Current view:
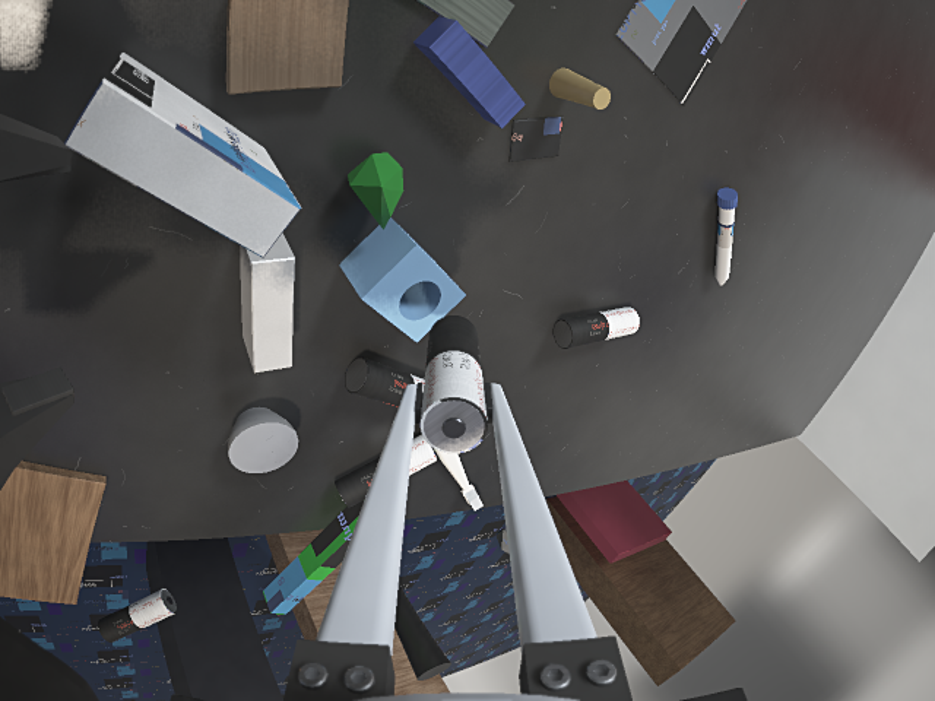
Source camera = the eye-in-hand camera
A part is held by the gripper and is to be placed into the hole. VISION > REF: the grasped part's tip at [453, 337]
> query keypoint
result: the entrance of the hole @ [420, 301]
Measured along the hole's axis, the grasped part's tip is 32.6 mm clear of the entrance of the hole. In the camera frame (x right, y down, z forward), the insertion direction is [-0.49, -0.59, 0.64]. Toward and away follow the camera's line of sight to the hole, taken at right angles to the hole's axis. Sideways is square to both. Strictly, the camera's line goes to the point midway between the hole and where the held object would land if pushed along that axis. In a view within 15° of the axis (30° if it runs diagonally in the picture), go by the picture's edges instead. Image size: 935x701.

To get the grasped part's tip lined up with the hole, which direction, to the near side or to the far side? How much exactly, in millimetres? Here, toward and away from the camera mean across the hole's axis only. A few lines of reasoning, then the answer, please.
Tip at [453, 337], hole at [420, 301]
Gap along the axis ≈ 32.6 mm
Pushed straight in, it lands at [420, 297]
Its miss has a component of 2.5 px to the near side
Scale that way ≈ 1.55 px/mm
Offset = 2.5 / 1.55 = 1.6 mm
Final answer: 1.6 mm to the far side

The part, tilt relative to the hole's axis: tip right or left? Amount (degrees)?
14° right

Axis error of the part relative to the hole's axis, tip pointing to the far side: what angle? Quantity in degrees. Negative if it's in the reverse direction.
30

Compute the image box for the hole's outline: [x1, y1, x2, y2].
[399, 281, 440, 320]

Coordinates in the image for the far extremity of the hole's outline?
[430, 313]

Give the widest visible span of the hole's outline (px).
46

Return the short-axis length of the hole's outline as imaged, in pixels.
34

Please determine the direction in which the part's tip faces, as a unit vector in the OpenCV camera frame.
[-0.03, -0.42, 0.91]

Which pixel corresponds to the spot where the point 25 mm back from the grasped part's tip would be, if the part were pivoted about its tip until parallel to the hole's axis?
[482, 374]

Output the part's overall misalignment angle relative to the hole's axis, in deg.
33
